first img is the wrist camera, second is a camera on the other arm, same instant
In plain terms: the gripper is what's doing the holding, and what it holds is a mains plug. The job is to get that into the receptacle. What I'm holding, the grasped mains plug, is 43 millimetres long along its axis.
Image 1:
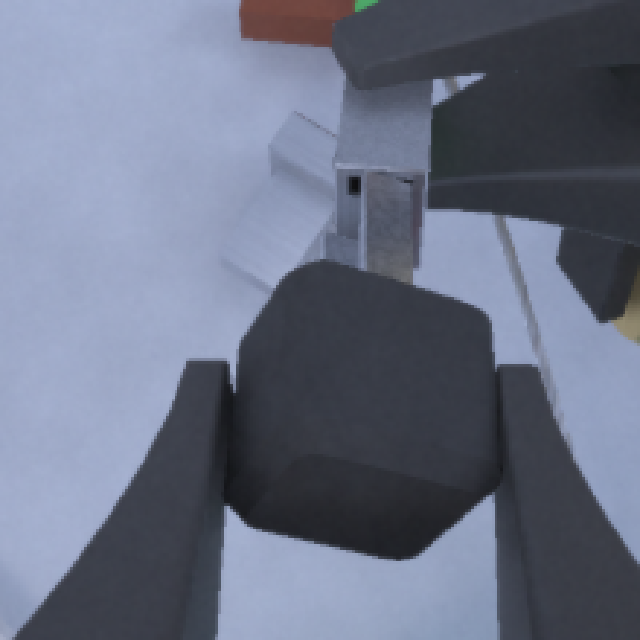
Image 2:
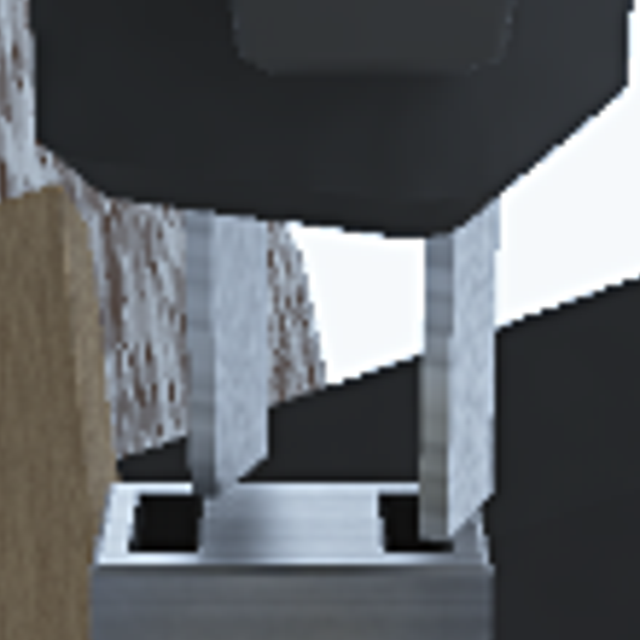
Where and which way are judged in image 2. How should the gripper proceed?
Tilt the mains plug's rear end 3.7 degrees away from the camera, pivoting on its tip. Roll it 24.6 degrees counterclockwise, as seen from its rear end. Move the mains plug 0.3 cm left and 0.2 cm toward the camera. Then push it straight in.

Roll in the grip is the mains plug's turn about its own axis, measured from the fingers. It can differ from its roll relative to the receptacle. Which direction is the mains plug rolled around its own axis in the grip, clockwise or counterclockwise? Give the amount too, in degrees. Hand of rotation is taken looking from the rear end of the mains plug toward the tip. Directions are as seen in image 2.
clockwise, 24.6 degrees

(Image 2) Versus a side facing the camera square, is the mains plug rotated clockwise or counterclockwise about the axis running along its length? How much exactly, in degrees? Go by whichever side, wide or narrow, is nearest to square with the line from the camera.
clockwise, 23.3 degrees
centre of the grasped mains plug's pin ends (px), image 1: (364,209)
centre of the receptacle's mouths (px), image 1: (379,221)
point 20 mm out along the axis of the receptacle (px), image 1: (368,343)
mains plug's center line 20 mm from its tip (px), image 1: (362,334)
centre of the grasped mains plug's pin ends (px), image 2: (340,499)
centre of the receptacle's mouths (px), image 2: (290,522)
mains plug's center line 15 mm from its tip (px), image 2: (342,224)
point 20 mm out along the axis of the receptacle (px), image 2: (290,137)
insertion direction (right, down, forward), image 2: [0.00, 0.94, 0.35]
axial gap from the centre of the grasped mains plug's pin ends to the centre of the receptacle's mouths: 0.0 cm
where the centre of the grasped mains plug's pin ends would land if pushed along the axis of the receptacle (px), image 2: (340,508)
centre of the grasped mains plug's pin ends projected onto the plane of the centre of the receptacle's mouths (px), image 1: (364,206)

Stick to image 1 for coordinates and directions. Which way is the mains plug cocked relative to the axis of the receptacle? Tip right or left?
left

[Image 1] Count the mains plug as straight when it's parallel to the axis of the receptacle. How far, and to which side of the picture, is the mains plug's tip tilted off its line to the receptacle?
3.7° to the left
